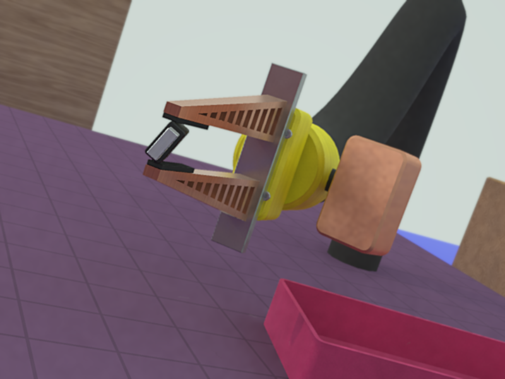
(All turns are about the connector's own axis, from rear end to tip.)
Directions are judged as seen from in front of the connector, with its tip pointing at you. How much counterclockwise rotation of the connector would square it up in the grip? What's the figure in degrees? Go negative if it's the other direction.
23

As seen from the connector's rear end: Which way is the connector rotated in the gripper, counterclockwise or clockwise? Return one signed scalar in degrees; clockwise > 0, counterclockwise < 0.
-23
